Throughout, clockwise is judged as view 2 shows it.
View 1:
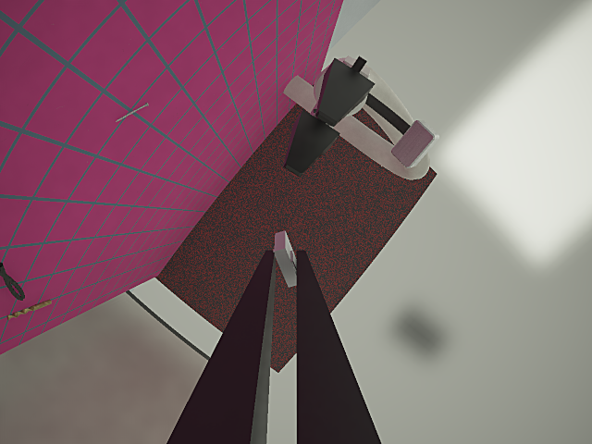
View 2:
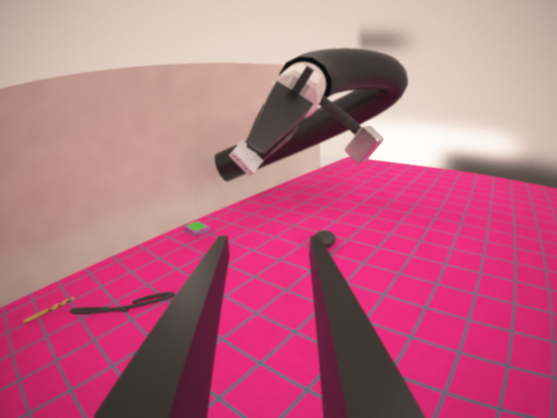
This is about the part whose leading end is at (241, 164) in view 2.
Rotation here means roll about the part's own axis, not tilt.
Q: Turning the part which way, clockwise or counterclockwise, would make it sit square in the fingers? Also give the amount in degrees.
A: Counterclockwise, 18 deg
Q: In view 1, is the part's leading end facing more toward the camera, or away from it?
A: Away
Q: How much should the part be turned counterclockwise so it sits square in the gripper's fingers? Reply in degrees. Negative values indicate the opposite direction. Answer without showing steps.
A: +18
